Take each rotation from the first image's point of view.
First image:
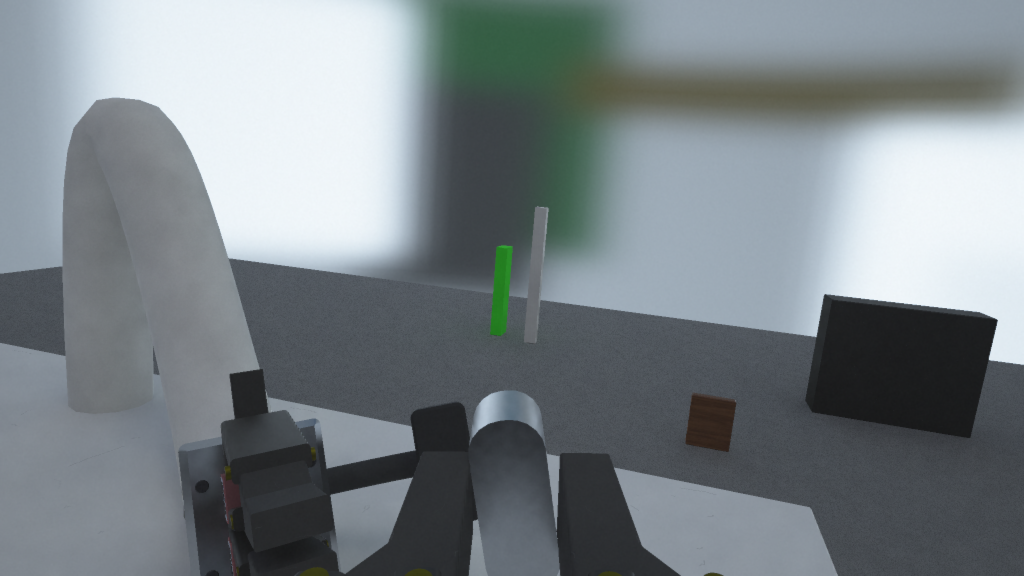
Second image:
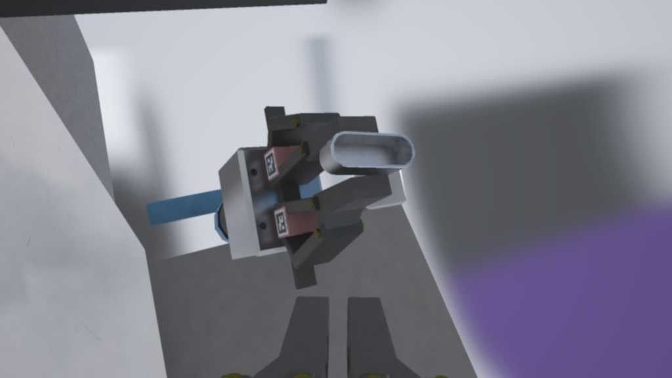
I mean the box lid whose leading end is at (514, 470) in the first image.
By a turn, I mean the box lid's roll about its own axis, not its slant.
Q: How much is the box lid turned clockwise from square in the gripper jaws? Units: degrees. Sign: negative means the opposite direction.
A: -8
